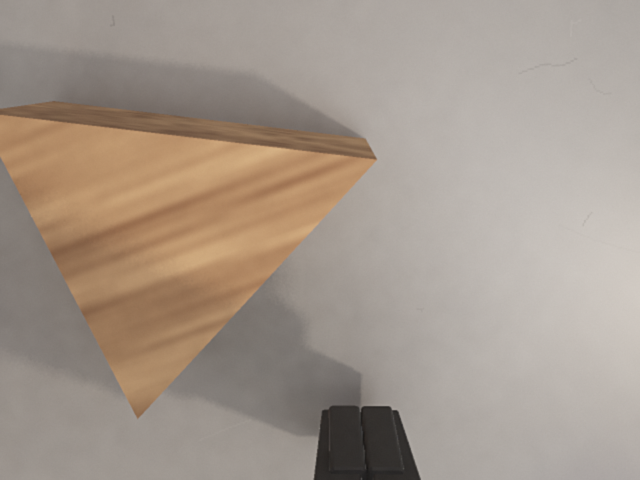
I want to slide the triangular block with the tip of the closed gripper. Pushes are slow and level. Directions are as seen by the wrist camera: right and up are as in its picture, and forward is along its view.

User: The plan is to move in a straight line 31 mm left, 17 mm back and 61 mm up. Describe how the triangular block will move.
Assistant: It slides, and turns counterclockwise by about 15° (seen from above).

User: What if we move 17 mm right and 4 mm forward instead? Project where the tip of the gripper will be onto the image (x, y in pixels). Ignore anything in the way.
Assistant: [419, 437]
